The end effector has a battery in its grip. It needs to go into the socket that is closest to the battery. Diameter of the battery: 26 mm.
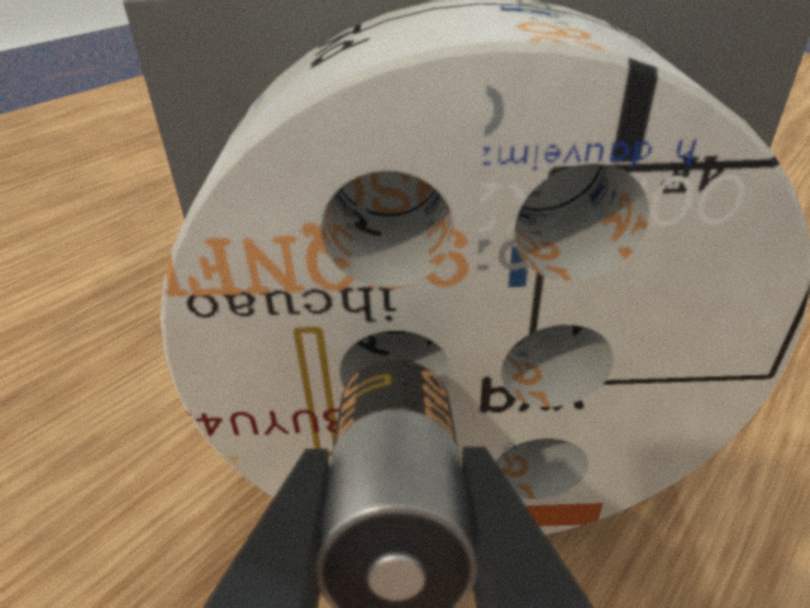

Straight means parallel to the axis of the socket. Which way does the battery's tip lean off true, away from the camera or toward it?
Away
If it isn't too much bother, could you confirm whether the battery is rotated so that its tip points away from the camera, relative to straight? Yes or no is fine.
Yes
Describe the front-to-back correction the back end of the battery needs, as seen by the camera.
Leaning away from the camera
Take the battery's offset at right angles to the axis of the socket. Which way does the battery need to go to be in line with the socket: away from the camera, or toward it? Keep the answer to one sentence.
It needs to go toward the camera.
